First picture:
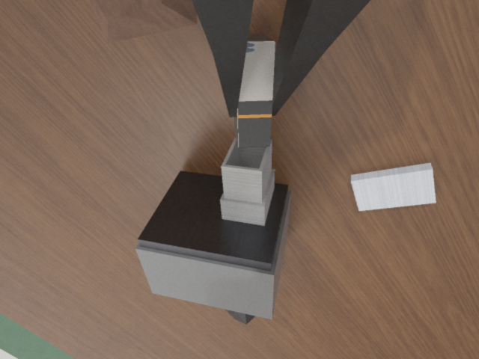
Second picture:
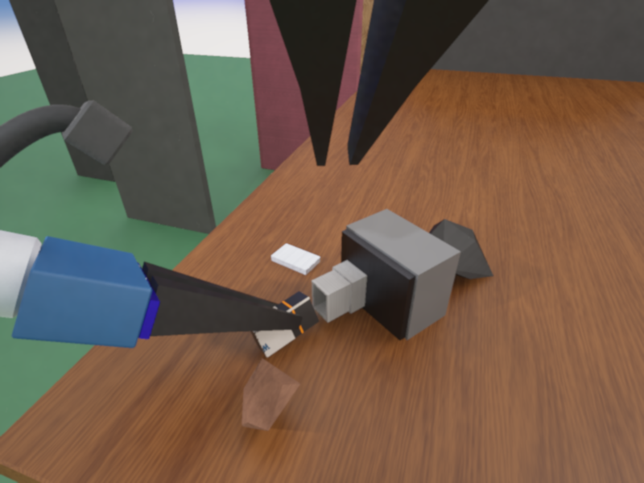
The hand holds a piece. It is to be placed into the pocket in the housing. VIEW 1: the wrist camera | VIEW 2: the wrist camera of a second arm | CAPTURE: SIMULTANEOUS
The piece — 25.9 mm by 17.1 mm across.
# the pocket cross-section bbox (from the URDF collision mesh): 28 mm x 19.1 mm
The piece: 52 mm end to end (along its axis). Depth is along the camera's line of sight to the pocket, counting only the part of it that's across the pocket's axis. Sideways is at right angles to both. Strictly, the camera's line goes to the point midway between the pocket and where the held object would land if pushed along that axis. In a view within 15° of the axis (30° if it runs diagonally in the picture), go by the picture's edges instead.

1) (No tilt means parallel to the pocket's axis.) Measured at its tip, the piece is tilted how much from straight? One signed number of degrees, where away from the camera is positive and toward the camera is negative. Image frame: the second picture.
-7°
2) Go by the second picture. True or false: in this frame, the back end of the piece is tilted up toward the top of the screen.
False
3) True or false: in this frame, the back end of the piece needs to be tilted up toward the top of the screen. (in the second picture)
True
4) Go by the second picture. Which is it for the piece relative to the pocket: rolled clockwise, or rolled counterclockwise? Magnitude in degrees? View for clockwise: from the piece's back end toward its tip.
Counterclockwise, 20 degrees
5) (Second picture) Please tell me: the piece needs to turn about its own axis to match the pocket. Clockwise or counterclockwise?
Clockwise
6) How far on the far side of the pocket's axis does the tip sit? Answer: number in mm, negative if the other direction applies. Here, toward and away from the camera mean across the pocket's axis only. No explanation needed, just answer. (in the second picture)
2.1
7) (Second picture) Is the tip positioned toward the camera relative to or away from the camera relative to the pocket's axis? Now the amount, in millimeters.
Away, 2.1 mm
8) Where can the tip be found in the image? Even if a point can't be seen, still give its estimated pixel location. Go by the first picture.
(251, 137)
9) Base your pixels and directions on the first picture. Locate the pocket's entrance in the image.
(247, 152)
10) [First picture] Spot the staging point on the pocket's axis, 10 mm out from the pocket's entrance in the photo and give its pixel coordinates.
(247, 137)
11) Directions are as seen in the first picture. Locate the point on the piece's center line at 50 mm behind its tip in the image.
(252, 42)
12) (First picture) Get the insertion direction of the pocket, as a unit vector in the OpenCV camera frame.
[0.04, 0.77, 0.64]
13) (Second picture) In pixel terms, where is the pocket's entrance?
(319, 301)
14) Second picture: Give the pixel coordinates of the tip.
(309, 305)
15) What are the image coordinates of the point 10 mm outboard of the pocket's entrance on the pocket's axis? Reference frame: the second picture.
(310, 306)
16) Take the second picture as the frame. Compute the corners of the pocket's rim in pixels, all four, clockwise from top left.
(313, 283), (326, 295), (326, 319), (313, 307)
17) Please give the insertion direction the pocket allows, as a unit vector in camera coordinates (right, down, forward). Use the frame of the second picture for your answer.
[0.81, -0.34, 0.48]
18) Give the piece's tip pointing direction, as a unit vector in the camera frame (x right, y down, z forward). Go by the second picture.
[0.79, -0.47, 0.38]
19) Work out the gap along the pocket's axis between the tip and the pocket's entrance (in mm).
9.5 mm
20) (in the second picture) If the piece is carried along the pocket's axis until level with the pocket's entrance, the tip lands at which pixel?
(318, 301)
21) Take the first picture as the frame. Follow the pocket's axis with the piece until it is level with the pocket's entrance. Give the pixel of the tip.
(251, 151)
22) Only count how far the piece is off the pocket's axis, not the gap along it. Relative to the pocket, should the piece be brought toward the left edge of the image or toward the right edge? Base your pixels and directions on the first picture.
It should be brought toward the left edge.
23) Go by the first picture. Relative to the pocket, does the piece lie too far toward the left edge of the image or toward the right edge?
It lies too far toward the right edge.
